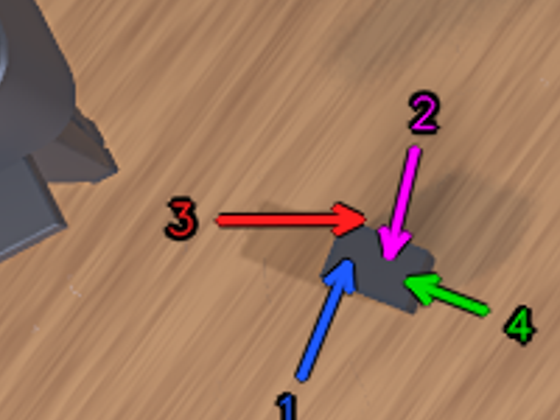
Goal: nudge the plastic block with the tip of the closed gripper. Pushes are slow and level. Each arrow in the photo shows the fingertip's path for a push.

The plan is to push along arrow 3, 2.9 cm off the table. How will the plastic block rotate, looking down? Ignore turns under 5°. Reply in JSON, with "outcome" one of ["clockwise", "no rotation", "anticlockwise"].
{"outcome": "clockwise"}
